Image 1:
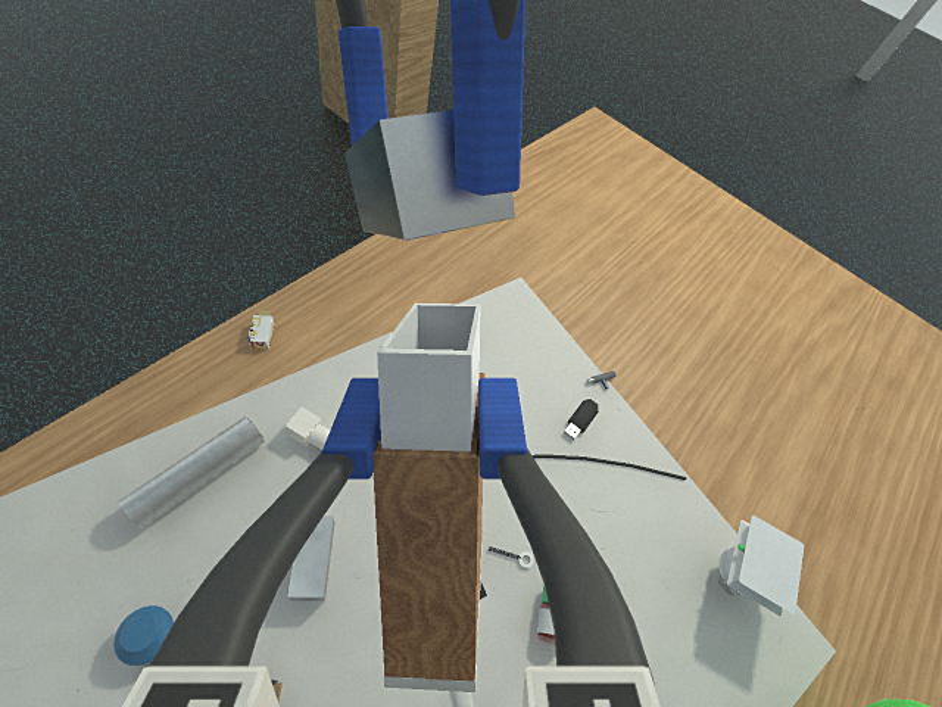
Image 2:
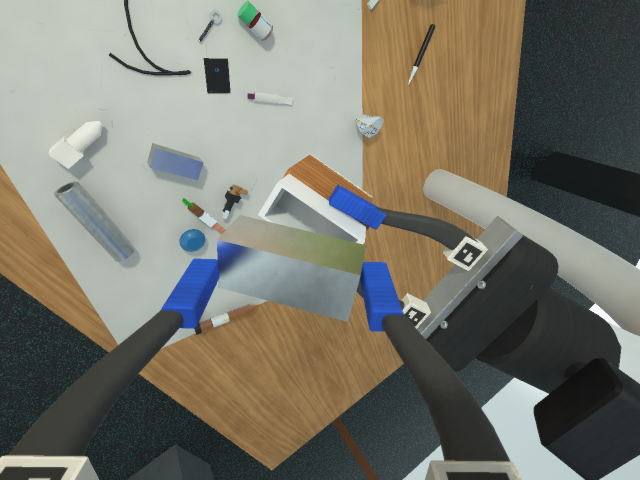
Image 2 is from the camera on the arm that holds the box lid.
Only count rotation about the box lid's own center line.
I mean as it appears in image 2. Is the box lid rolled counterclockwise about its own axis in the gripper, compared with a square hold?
no

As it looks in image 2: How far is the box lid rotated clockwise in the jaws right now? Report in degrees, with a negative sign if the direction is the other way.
7
